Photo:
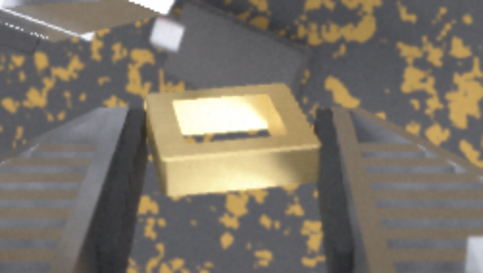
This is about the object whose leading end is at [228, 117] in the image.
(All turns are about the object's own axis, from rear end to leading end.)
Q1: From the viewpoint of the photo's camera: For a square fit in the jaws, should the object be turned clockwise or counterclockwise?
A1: Clockwise
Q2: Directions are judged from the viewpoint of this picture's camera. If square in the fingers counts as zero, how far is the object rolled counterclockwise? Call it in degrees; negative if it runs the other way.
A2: 11.3
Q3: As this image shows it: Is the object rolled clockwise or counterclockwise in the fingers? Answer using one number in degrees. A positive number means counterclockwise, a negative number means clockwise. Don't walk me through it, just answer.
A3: 11.3
